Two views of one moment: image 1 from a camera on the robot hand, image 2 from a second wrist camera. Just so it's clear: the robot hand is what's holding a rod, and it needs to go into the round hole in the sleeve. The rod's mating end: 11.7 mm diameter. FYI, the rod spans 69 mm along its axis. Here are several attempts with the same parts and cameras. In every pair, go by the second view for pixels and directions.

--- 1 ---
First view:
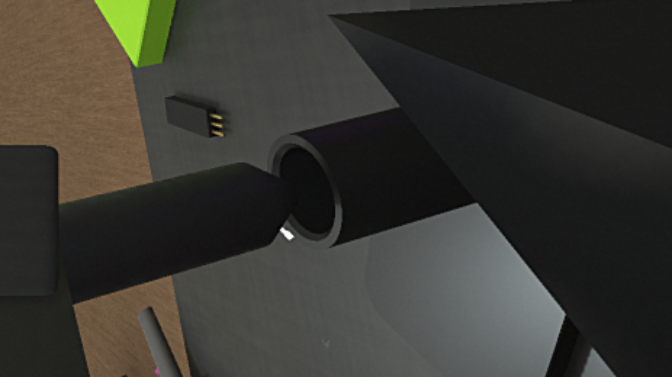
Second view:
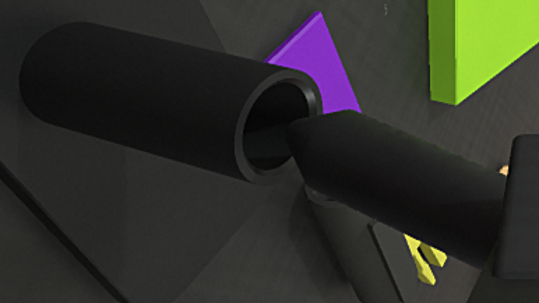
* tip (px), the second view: [295, 131]

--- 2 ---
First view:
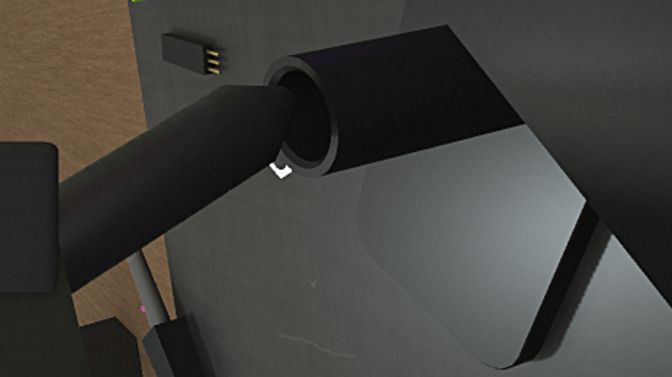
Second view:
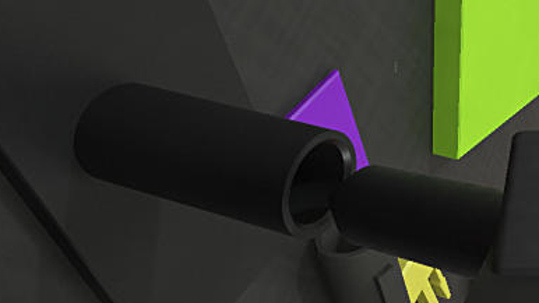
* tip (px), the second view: [337, 197]

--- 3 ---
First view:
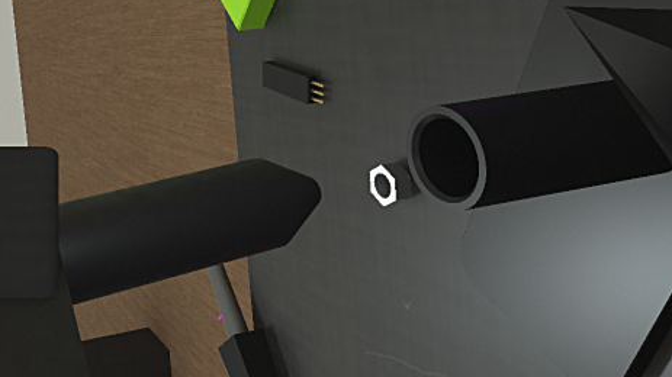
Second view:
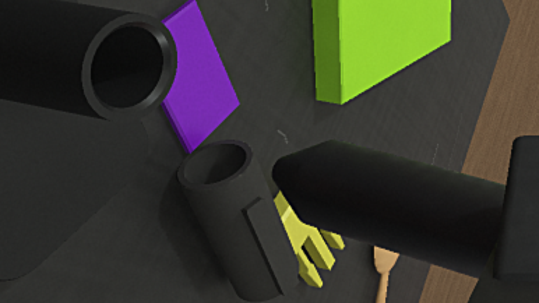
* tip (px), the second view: [281, 169]

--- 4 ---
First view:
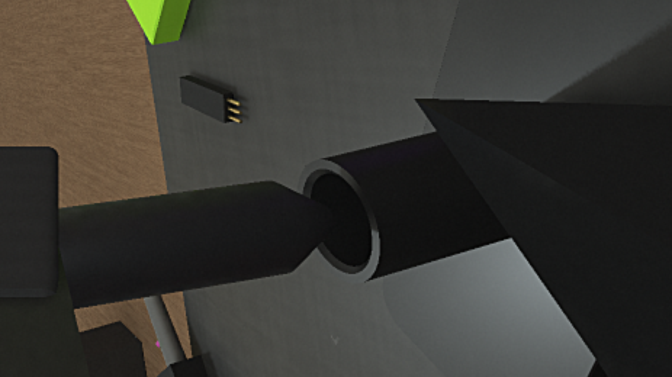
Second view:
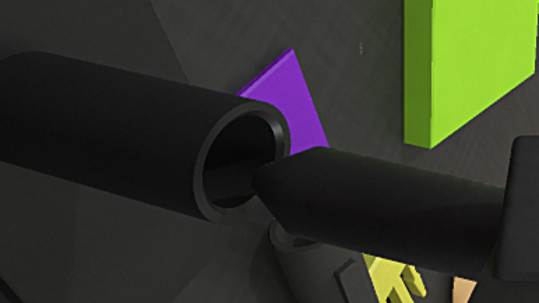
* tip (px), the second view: [261, 178]

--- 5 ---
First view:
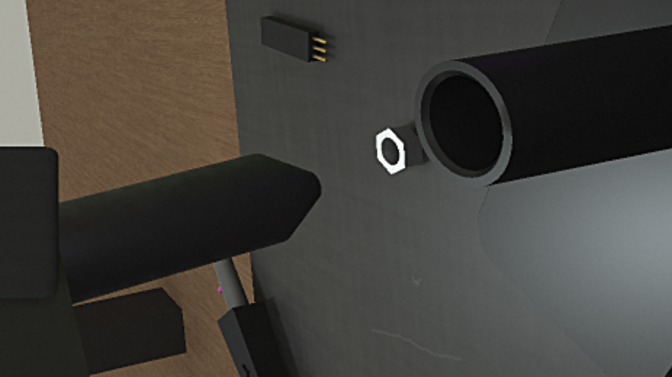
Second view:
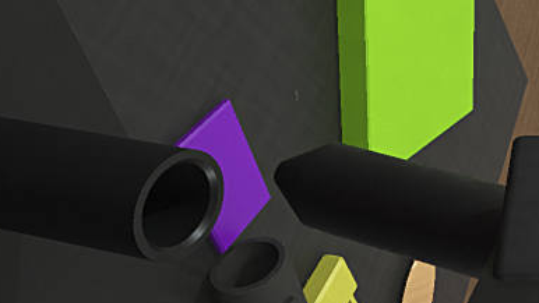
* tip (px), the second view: [283, 172]

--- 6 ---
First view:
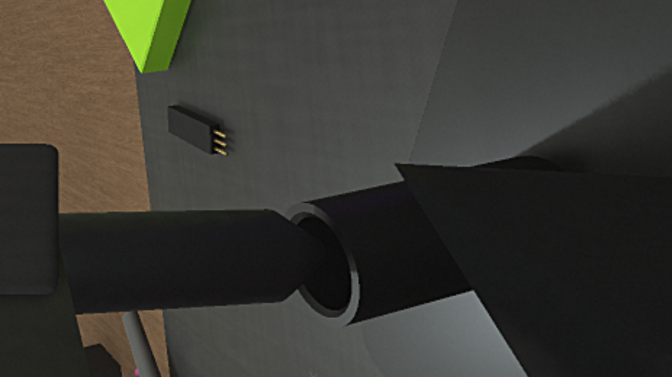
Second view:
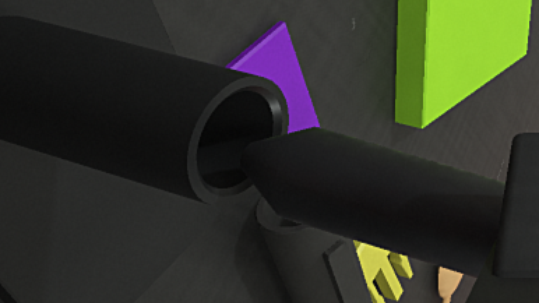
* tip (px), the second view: [249, 156]
